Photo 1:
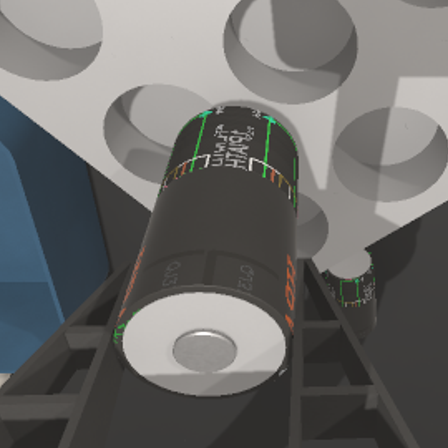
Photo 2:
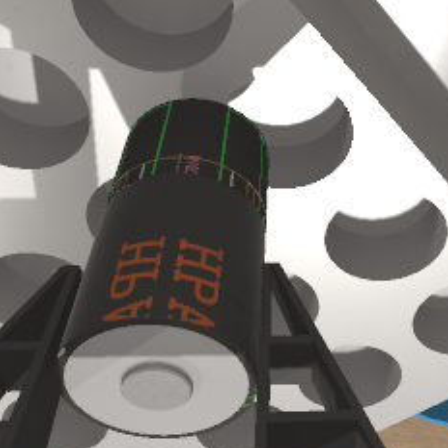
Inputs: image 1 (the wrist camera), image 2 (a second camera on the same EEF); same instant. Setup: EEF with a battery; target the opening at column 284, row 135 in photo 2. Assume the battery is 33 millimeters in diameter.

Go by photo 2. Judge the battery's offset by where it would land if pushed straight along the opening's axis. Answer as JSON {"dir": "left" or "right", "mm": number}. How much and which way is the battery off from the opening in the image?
{"dir": "left", "mm": 19.9}
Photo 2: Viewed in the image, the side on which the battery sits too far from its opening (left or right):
Left
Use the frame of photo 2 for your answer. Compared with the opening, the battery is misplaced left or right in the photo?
Left
